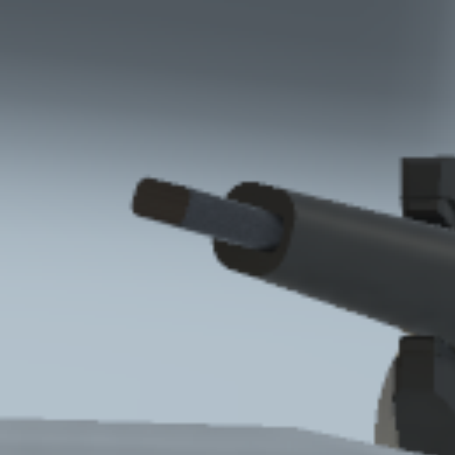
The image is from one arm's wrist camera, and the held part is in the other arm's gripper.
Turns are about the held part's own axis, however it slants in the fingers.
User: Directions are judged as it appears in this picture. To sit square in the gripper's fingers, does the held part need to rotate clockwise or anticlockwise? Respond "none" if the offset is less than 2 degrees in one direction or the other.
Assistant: anticlockwise
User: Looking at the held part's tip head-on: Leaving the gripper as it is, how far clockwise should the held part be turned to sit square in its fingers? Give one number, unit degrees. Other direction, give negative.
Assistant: -16
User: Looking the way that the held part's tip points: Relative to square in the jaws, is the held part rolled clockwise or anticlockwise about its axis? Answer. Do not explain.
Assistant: anticlockwise
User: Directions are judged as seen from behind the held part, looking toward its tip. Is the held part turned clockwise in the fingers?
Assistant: no
